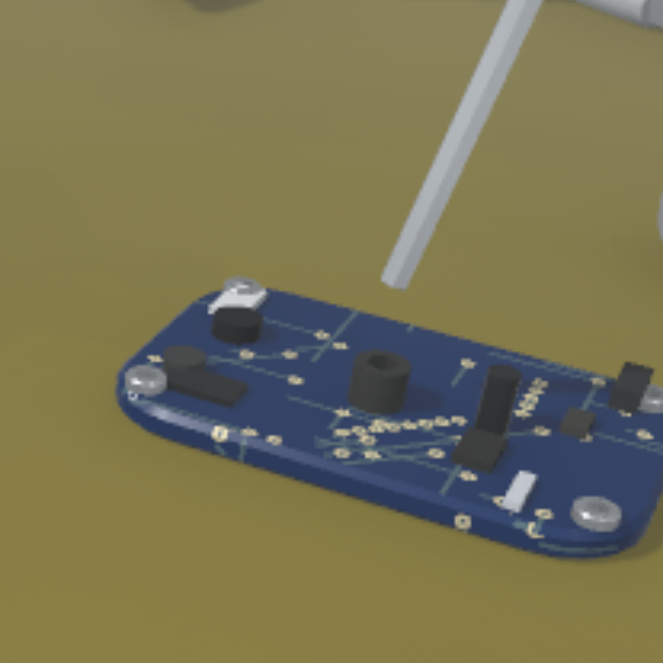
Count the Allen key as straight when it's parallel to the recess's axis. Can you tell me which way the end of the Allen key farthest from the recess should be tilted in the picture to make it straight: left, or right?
Left

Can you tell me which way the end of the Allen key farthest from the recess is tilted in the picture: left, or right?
Right

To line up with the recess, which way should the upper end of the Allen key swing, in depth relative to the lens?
Away from the lens

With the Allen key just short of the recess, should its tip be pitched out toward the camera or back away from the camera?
Out toward the camera

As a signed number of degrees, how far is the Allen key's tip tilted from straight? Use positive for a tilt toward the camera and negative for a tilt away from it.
-4°

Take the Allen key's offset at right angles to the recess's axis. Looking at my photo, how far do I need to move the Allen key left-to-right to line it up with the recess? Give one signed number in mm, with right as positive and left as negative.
+0.7 mm

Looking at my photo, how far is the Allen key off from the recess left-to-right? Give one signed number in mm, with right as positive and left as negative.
-0.7 mm
